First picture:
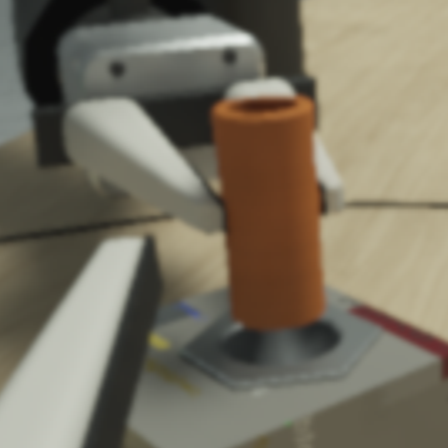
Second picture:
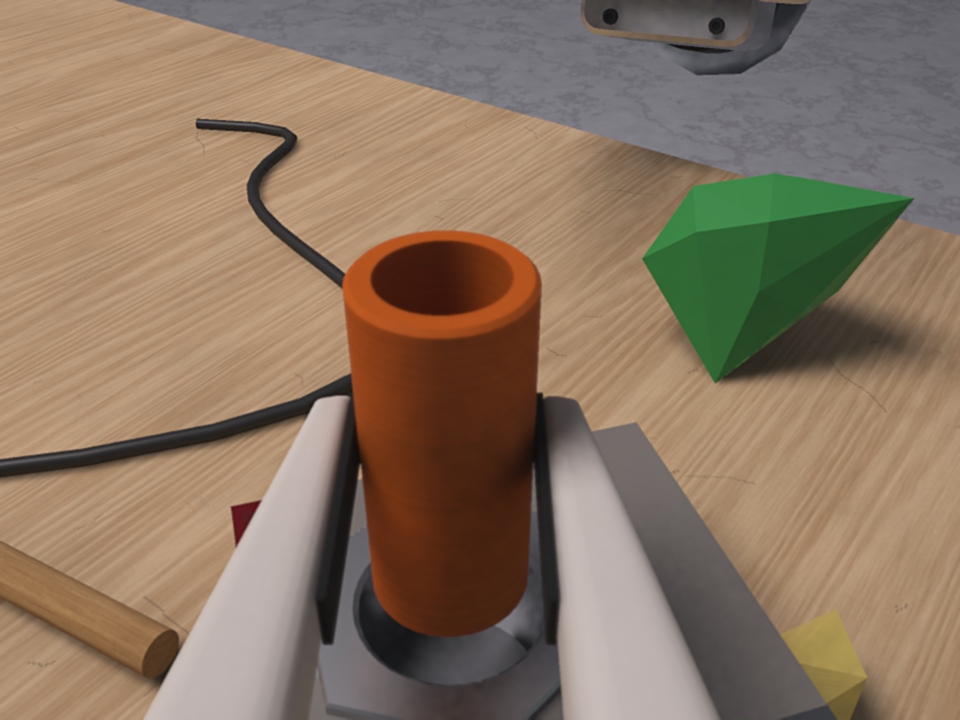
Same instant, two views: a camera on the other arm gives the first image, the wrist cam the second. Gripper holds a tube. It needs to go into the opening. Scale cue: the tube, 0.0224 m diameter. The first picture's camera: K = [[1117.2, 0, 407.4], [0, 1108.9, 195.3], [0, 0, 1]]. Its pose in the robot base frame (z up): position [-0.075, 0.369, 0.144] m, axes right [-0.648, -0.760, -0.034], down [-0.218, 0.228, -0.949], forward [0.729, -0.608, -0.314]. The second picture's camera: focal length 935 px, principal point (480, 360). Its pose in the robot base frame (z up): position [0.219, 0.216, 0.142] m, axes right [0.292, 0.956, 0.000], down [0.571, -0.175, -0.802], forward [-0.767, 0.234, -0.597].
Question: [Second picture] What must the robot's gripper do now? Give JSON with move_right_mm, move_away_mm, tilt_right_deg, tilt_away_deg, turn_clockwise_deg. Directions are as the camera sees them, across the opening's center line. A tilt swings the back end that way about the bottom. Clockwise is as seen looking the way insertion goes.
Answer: {"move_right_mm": 0.1, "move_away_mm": 0.8, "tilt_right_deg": 0, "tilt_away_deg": 0, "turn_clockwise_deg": 0}

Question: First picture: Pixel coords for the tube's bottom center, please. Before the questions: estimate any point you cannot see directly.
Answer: (278, 310)

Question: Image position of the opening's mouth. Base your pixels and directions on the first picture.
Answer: (281, 338)

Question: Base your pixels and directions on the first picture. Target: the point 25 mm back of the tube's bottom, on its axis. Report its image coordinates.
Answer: (270, 211)

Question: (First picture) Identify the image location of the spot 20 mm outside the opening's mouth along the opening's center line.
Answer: (275, 260)

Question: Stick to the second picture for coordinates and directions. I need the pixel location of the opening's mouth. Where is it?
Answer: (451, 599)

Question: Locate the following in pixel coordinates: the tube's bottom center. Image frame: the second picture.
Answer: (450, 572)

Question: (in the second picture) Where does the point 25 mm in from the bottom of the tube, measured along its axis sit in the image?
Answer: (446, 442)

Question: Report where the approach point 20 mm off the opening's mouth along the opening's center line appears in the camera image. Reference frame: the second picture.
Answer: (449, 504)

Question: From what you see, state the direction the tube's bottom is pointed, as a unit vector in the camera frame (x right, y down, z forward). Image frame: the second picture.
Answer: [0.00, 0.80, 0.60]

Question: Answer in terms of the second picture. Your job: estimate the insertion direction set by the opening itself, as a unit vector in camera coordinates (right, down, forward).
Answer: [0.00, 0.80, 0.60]

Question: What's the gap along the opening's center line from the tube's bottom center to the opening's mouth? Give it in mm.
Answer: 7 mm

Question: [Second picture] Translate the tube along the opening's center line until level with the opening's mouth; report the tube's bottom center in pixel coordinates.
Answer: (451, 603)

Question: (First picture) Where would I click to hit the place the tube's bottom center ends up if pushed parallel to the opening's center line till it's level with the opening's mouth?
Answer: (280, 336)
